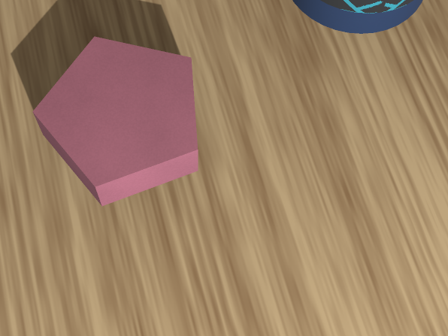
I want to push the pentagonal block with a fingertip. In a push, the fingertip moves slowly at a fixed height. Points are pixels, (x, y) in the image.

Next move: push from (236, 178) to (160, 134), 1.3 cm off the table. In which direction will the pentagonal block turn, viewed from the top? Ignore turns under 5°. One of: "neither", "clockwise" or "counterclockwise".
neither
